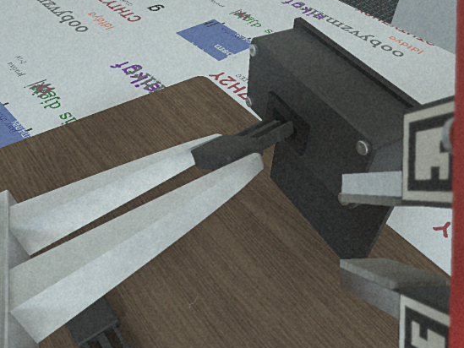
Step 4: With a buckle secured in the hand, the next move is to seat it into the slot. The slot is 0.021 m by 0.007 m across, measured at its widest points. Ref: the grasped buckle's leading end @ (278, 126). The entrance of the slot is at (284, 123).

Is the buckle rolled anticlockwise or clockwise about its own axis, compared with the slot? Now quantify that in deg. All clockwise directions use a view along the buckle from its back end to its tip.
anticlockwise, 27°

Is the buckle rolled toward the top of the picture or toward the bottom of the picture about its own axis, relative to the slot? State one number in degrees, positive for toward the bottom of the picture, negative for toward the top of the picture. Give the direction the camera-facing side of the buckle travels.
-27

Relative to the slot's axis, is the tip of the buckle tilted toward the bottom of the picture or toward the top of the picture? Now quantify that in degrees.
up, 6°

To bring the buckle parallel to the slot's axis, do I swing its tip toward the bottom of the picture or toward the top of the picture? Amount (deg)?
down, 6°

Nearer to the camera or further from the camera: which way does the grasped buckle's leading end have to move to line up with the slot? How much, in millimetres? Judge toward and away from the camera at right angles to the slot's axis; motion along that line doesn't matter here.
further, 1.9 mm

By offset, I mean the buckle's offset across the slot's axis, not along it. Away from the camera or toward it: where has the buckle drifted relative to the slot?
Toward it

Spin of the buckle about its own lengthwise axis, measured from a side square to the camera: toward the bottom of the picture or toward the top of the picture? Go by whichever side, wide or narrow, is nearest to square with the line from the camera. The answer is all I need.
down

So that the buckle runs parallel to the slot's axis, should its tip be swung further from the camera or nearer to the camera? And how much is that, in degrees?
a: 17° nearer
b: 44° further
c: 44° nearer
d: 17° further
a

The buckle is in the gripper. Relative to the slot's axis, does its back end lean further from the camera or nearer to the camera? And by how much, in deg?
nearer, 17°
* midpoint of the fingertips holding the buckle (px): (240, 148)
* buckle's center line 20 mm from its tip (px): (252, 139)
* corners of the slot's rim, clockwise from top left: (273, 106), (297, 130), (295, 141), (272, 117)
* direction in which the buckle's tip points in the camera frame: [0.64, -0.43, 0.64]
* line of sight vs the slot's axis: 59°
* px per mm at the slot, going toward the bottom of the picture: 2.0
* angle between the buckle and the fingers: 21°
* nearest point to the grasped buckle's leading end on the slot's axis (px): (276, 126)
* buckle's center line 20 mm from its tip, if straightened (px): (244, 138)
